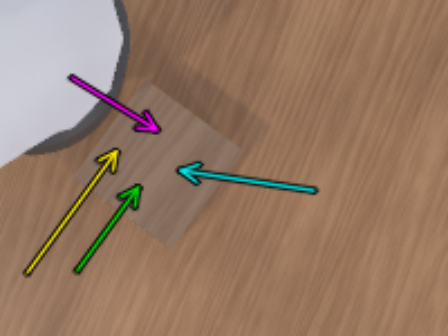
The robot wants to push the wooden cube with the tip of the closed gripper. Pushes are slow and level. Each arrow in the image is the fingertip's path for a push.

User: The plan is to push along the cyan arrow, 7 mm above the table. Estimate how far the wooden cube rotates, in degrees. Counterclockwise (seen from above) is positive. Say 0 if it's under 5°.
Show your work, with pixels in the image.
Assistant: The push goes from [314, 190] to [180, 170].
In the image, it goes mostly left.
The center of mass is at [156, 165].
The push's line passes through the center of mass.
Pushing left, through the center of mass, slides it with almost no turn.
Answer: 0
